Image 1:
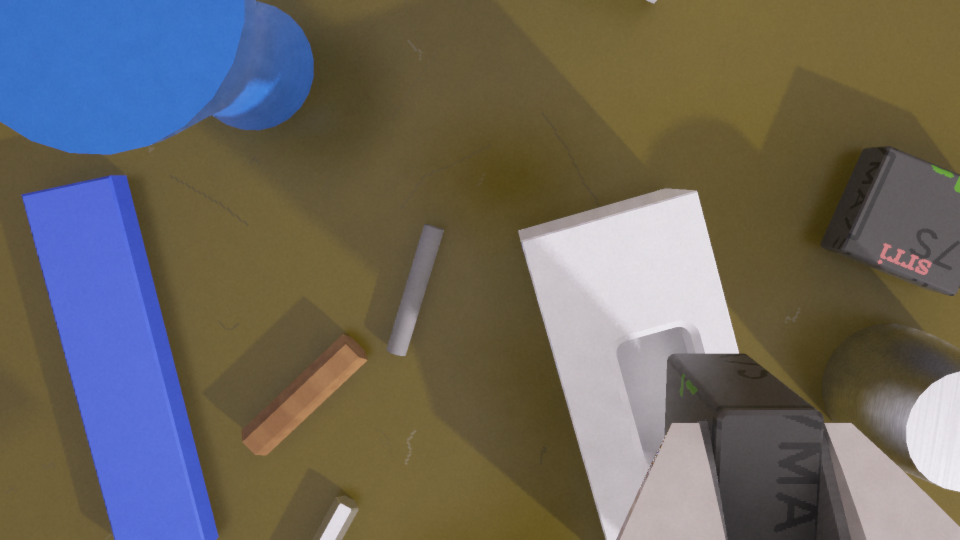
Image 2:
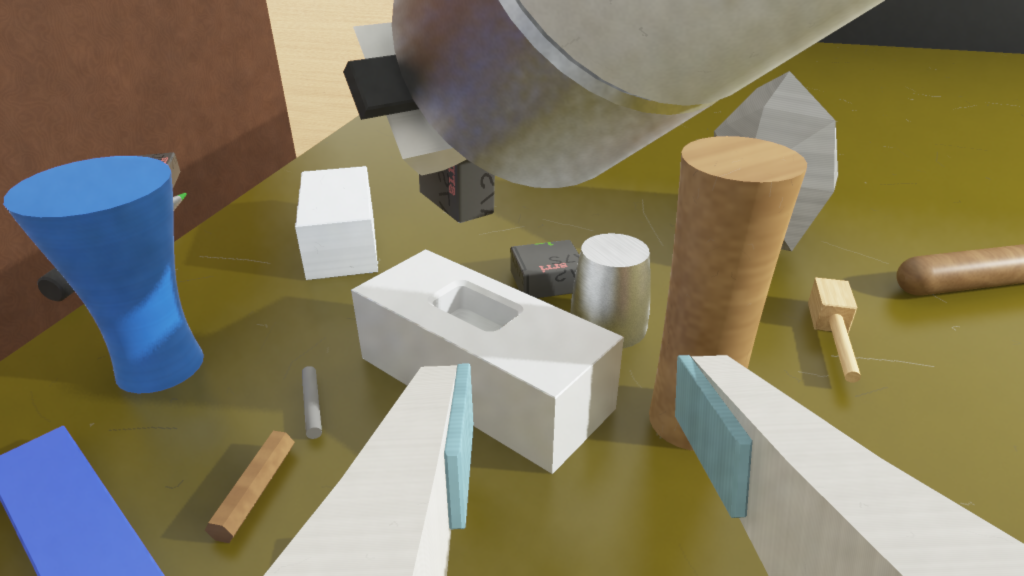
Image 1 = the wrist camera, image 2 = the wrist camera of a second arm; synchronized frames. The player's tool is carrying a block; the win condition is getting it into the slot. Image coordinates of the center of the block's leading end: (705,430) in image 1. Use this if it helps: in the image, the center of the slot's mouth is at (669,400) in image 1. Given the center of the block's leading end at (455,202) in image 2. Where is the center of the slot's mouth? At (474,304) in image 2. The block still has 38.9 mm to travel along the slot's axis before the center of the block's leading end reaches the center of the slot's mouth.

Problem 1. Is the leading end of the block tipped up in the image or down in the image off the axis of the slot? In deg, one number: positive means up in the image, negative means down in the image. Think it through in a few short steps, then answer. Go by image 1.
Leading end at (705,430)
20 mm back along its center line: (742,479)
If it were straight, that would be at (740,474)
The difference has a component of 4.5 px down in the image
At about 6.65 px/mm, that's 4.5 / 6.65 = 0.7 mm
Its back end leans asin(0.7 / 20) = 2° that way, so its leading end points up in the image
=> 2

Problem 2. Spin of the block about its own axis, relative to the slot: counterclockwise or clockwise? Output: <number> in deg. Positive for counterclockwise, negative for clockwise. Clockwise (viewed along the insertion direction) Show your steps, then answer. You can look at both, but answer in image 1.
Across its leading end, its midline runs from (666,430) to (743,430)
Matched to the slot, that would run from (668,440) to (742,420)
So it's rolled about 16° clockwise
=> -16

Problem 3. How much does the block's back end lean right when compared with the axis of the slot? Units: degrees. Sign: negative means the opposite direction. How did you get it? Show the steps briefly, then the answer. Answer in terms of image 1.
Leading end at (705,430)
20 mm back along its center line: (742,479)
If it were straight, that would be at (740,474)
The difference has a component of 3.0 px right
At about 6.94 px/mm, that's 3.0 / 6.94 = 0.4 mm
Its back end leans asin(0.4 / 20) = 1° that way, so its leading end points left
=> 1

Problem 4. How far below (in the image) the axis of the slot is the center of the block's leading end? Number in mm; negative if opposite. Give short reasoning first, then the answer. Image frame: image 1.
Leading end at (705,430), slot at (669,400)
Gap along the axis ≈ 38.9 mm
Pushed straight in, it lands at (660,373)
Its miss has a component of 26.5 px up in the image
Scale that way ≈ 4.44 px/mm
Offset = 26.5 / 4.44 = 6.0 mm
=> -6.0

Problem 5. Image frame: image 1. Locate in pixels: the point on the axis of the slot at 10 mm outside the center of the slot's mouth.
(679,413)

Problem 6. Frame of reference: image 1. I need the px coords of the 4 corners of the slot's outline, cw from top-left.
(614,346), (689,325), (723,453), (649,473)

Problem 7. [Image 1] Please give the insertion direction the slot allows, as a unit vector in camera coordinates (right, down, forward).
[0.02, -0.11, 0.99]

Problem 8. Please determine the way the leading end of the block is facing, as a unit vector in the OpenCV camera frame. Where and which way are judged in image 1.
[0.00, -0.15, 0.99]

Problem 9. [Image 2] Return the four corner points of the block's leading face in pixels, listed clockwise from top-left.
(420,192), (452,184), (493,213), (459,223)

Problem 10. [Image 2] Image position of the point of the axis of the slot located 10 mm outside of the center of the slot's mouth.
(473,280)

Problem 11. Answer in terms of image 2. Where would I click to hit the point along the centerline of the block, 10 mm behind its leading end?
(455,175)

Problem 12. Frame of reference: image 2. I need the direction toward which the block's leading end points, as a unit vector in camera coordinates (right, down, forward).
[-0.03, 0.83, 0.56]

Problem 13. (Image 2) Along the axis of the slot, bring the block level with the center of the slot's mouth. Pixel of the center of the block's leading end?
(461,298)

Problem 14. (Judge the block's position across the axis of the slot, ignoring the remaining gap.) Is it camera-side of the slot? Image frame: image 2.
No.

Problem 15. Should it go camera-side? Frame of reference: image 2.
Yes.

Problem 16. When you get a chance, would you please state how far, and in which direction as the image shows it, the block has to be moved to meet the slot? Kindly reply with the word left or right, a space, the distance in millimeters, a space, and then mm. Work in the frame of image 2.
right 4.9 mm

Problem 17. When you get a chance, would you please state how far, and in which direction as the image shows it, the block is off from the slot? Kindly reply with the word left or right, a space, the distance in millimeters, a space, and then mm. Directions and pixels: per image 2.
left 4.9 mm
